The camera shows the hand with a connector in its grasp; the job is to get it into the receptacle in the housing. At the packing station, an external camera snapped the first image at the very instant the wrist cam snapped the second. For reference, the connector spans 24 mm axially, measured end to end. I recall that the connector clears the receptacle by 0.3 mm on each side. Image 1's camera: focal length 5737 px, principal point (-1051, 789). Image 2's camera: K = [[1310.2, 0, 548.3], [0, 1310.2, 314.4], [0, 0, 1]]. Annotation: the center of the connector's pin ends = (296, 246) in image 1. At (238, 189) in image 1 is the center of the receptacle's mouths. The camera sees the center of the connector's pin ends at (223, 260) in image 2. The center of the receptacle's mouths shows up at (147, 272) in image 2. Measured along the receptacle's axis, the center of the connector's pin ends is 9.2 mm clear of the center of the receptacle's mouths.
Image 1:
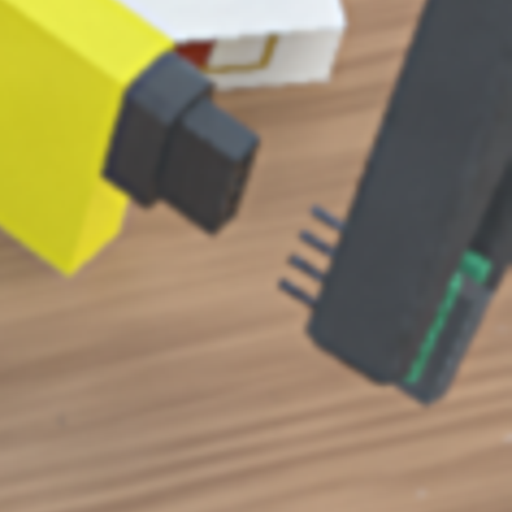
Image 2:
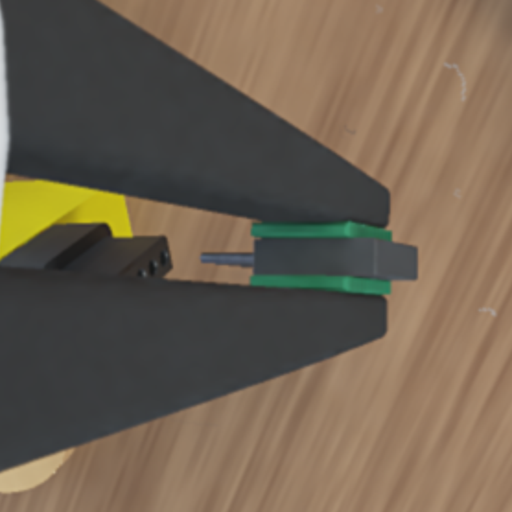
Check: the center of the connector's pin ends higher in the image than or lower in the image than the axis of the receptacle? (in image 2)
Higher
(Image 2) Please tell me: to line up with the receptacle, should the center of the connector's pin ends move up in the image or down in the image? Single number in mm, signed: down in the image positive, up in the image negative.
+1
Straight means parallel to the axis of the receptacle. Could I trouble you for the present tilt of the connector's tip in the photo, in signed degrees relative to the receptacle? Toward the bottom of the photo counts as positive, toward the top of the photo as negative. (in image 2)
-2°
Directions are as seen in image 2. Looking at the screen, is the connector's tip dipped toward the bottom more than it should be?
No
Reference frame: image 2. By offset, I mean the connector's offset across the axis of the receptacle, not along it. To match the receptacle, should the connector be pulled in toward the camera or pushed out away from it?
Pulled in
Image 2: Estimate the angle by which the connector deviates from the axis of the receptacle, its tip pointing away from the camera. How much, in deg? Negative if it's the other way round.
+5
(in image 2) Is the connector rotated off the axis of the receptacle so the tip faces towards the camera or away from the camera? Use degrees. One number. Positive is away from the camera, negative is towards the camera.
+5
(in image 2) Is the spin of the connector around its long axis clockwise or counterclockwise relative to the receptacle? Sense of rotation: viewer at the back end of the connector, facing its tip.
Clockwise
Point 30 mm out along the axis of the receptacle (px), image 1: (440, 336)
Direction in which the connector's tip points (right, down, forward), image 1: [-0.70, -0.56, 0.44]
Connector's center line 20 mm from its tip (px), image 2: (369, 260)
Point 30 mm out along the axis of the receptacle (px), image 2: (375, 265)
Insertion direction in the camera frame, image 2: [-0.99, 0.02, 0.15]
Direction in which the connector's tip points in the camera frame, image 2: [-0.97, -0.01, 0.24]
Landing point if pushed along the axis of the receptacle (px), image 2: (155, 262)
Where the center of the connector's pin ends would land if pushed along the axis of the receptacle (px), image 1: (235, 201)
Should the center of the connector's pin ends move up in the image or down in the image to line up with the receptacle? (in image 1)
Up
